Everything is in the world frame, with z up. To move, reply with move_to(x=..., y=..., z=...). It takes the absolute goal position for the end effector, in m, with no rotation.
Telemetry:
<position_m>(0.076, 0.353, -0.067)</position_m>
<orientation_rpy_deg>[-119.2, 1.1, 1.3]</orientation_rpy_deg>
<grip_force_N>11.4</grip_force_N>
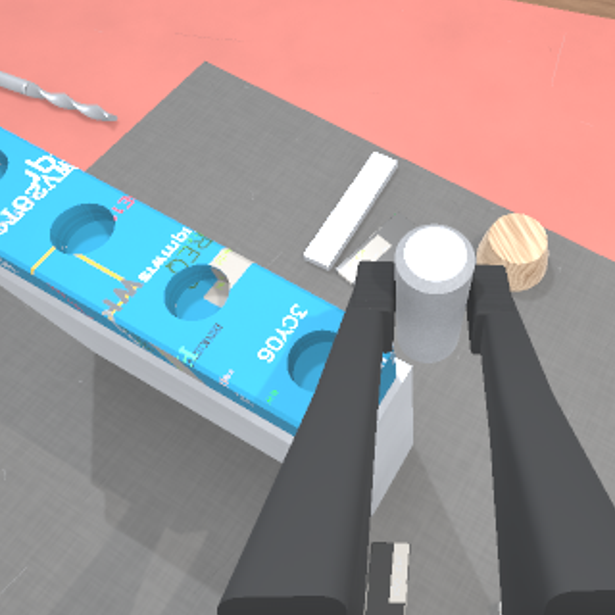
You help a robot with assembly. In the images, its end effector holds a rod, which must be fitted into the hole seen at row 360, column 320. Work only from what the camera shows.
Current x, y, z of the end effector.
(0.076, 0.353, -0.067)

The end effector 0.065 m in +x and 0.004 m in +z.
move_to(x=0.141, y=0.353, z=-0.063)
